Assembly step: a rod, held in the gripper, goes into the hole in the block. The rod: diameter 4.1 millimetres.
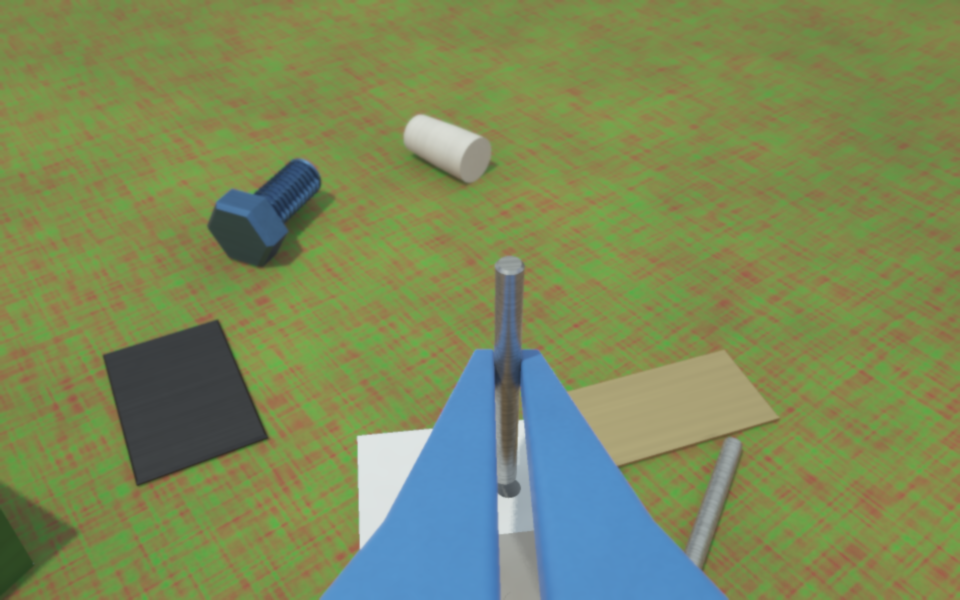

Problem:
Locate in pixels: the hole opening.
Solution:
(508, 487)
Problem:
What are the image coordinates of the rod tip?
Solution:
(504, 476)
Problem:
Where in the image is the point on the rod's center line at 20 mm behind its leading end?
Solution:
(506, 397)
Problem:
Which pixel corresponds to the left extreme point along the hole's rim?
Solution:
(495, 487)
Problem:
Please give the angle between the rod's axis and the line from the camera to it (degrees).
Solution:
38
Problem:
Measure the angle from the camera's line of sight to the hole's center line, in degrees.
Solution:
37
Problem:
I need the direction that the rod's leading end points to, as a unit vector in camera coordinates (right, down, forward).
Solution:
[0.00, 0.76, 0.65]
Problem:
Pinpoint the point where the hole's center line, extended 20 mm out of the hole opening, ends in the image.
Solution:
(510, 411)
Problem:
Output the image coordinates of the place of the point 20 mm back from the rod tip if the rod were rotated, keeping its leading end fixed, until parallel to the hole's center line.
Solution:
(506, 397)
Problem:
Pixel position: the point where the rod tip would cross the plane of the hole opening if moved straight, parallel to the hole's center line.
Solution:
(504, 487)
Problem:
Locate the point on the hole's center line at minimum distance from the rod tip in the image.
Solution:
(508, 476)
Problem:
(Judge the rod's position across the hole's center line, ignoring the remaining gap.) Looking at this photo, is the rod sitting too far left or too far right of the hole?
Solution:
It's sitting too far left.
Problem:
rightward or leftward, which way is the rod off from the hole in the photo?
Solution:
leftward
